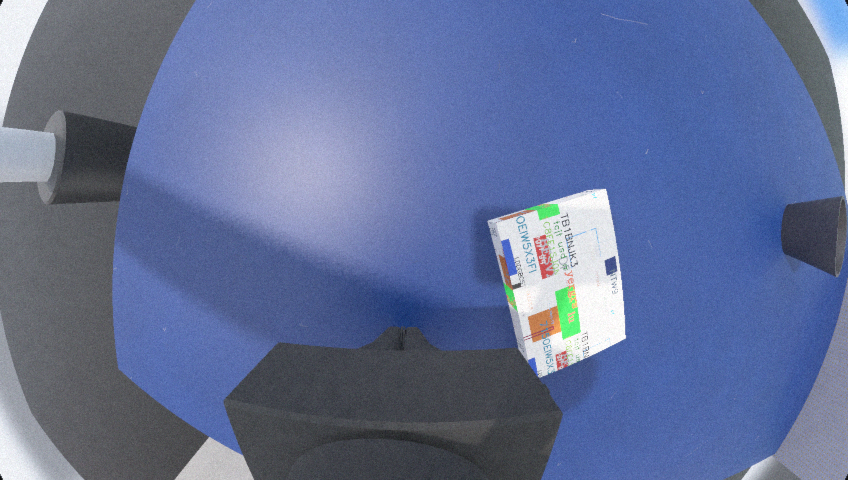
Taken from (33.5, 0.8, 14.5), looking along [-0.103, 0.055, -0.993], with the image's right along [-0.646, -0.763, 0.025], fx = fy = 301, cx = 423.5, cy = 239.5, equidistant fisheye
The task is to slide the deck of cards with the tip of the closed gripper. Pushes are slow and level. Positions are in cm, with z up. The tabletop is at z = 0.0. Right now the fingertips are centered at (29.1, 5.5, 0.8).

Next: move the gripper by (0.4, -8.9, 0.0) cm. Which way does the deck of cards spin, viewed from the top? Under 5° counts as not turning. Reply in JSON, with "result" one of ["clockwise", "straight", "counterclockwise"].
{"result": "clockwise"}

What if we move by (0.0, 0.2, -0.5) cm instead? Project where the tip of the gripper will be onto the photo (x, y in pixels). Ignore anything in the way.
(401, 335)
